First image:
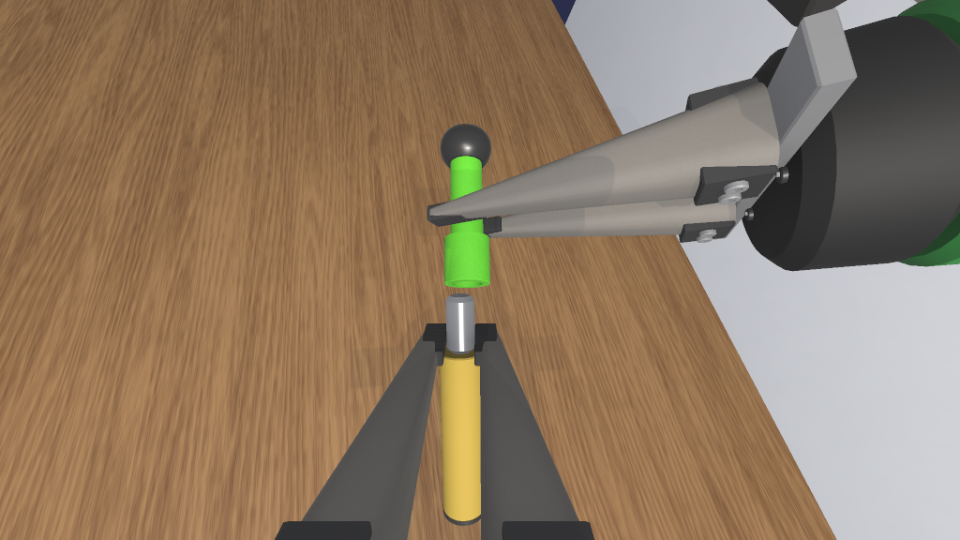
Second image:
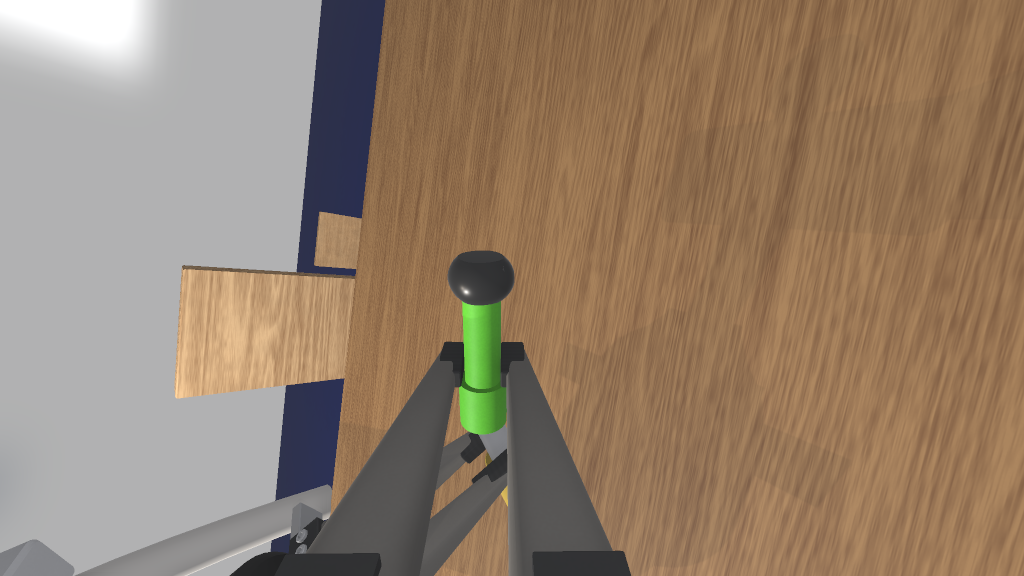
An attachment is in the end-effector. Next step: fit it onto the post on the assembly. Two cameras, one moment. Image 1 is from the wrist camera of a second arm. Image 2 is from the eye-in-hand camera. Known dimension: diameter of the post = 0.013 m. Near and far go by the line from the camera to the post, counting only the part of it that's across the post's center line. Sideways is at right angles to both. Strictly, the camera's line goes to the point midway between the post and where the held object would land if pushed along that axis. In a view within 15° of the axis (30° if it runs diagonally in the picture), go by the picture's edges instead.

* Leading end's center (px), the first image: (467, 284)
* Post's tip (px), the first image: (459, 295)
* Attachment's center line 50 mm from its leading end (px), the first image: (466, 180)
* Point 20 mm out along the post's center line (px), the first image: (459, 251)
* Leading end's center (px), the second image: (483, 418)
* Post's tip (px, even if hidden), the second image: (487, 419)
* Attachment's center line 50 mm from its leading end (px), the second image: (481, 316)
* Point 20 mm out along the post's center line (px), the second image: (472, 389)
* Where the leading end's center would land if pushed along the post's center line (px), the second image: (487, 426)
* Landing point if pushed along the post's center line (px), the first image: (467, 295)

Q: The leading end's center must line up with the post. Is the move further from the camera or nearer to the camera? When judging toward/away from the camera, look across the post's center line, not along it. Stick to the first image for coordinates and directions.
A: Further

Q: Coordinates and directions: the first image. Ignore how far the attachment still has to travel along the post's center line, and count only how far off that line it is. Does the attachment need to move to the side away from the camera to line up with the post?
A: Yes

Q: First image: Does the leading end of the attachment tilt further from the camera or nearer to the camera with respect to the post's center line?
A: Nearer
